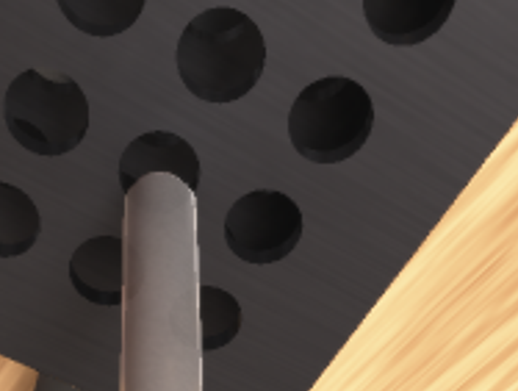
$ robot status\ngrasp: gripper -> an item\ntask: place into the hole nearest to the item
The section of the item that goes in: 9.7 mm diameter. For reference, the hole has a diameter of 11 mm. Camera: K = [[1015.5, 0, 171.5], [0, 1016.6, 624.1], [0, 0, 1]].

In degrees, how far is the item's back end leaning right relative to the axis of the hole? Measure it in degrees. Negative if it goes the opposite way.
+1
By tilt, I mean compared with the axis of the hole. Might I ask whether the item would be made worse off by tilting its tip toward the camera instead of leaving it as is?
Yes
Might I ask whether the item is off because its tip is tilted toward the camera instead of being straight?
Yes
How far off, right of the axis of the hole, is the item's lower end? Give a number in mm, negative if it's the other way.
+0.2
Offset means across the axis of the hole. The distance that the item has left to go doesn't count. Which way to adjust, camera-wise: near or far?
Near.
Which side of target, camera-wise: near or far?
Far.
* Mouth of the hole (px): (159, 172)
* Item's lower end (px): (159, 201)
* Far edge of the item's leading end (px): (159, 228)
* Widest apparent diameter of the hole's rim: 82 px
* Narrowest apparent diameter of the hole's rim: 81 px
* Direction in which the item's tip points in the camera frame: [-0.01, -0.85, 0.52]
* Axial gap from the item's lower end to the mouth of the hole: 1.9 mm
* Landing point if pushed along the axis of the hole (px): (160, 194)
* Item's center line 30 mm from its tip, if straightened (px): (157, 325)
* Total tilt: 10°
